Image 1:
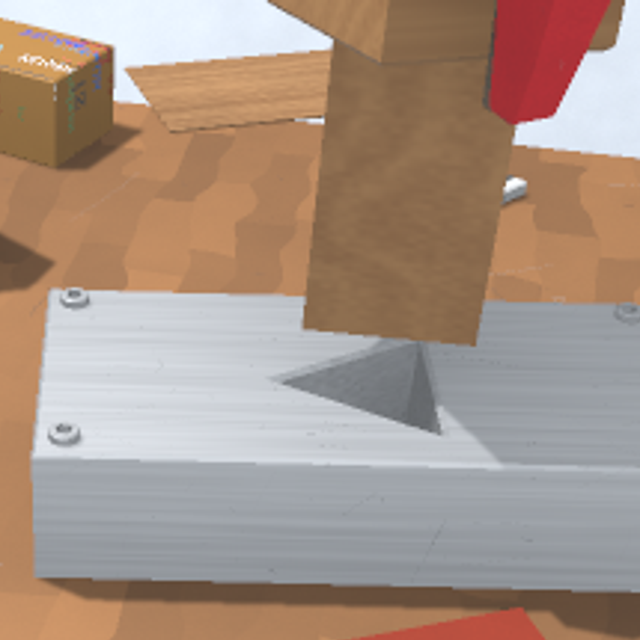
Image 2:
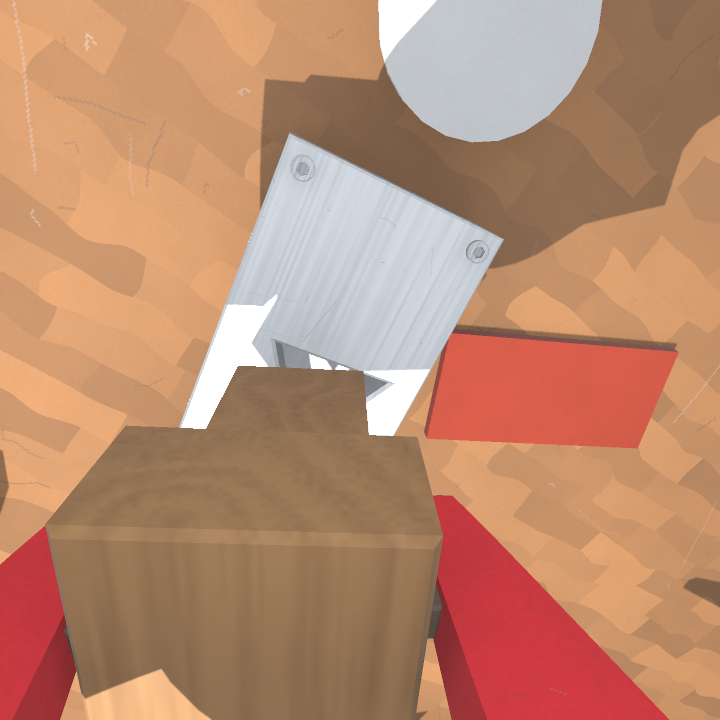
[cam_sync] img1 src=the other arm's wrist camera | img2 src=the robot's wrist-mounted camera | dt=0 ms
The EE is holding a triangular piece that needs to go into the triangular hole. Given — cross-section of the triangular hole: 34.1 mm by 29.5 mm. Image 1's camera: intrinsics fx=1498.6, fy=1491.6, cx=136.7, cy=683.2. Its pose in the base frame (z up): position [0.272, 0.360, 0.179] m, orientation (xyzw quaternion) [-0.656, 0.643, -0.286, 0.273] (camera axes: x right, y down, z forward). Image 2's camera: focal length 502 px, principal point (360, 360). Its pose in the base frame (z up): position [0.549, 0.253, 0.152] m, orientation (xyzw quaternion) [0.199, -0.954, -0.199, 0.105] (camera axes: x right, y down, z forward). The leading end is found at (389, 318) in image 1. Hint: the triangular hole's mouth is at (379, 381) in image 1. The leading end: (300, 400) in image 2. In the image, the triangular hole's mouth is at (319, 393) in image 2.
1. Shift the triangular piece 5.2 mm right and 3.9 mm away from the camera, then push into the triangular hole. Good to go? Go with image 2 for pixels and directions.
Not yet. Swing the triangular piece's back end 5.3° right and 3.2° away from the camera, pivoting on its leading end. Twist it 21.4° clockwise, as seen from its back end. Then make that move, and slide it straight in.
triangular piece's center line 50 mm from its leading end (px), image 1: (430, 36)
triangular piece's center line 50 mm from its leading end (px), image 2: (276, 534)
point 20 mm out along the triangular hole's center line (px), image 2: (323, 433)
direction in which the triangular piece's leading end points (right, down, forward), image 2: [-0.03, -0.37, 0.93]
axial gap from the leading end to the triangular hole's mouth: 9.8 mm
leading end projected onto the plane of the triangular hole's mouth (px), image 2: (299, 383)
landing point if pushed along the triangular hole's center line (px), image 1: (382, 363)
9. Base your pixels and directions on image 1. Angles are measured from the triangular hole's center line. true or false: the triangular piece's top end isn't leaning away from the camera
false
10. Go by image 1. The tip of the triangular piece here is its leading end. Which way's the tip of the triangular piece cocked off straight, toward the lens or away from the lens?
Toward
